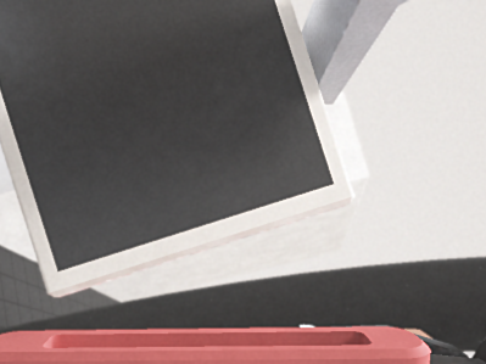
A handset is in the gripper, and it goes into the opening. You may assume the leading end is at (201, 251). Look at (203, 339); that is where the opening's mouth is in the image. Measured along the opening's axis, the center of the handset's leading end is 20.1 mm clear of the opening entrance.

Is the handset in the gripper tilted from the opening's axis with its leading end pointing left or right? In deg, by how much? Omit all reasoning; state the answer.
16° right
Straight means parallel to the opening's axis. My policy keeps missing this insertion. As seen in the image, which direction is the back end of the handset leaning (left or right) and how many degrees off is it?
Left, 16 degrees
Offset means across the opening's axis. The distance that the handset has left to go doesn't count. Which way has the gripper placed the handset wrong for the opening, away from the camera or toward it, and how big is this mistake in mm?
Away from the camera, 3.1 mm.
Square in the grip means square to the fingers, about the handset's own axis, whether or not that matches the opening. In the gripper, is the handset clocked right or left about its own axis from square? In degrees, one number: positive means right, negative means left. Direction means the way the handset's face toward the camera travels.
-2
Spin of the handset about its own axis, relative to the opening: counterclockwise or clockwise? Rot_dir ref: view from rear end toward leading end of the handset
Counterclockwise
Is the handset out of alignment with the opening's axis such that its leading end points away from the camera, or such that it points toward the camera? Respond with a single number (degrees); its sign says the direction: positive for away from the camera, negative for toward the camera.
-13
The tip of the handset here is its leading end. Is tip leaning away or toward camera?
toward
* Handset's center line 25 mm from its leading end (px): (168, 146)
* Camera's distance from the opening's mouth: 12.3 cm
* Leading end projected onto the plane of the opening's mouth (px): (203, 335)
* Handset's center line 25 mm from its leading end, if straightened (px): (199, 136)
